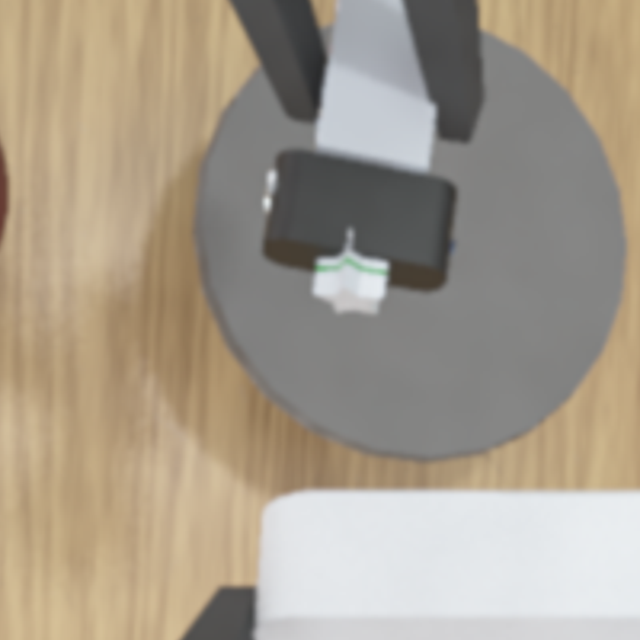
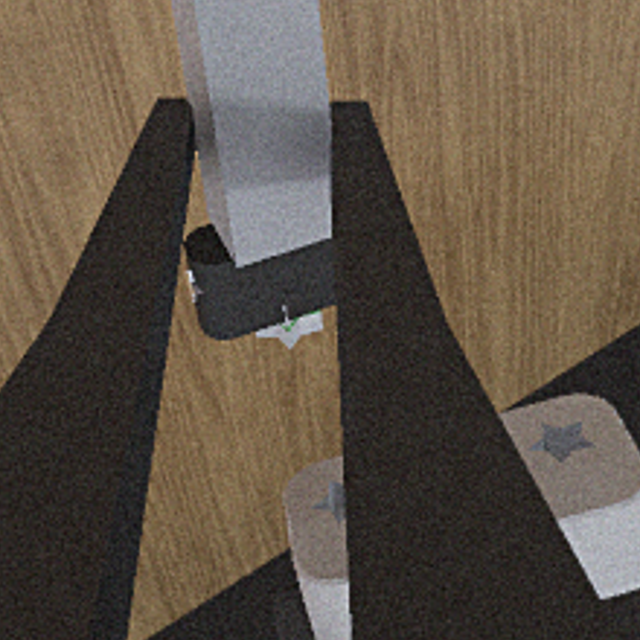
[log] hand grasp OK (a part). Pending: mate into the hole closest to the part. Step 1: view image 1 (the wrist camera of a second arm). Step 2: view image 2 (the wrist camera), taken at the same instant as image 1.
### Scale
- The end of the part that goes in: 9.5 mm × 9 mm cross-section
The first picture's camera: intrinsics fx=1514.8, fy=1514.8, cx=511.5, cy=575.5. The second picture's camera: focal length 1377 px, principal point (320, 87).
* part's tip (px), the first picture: (350, 301)
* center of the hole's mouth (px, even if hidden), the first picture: (350, 550)
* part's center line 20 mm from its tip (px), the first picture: (368, 167)
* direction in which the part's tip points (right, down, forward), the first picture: [-0.10, 0.97, -0.24]
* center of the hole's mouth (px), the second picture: (345, 499)
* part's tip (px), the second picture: (289, 326)
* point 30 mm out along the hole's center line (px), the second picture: (301, 338)
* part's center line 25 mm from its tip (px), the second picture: (269, 184)
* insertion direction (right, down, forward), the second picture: [0.22, 0.90, 0.38]
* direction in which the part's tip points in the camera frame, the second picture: [0.09, 0.84, 0.53]
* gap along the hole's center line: 35.0 mm
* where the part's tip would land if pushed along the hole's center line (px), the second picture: (341, 517)
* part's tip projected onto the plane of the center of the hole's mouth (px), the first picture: (338, 536)
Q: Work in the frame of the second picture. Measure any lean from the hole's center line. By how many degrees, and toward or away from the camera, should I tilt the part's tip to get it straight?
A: 10 degrees, toward the camera.
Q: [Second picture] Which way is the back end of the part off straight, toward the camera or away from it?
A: Toward the camera, by 10°.
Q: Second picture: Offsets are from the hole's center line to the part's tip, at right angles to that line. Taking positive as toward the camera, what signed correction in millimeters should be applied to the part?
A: -4.0 mm
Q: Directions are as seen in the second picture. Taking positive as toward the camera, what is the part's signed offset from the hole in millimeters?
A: +4.0 mm
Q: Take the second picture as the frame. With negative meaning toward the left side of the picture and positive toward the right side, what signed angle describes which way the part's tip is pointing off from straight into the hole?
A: -6°
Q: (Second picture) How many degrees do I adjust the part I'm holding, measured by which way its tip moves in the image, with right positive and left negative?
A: 6°
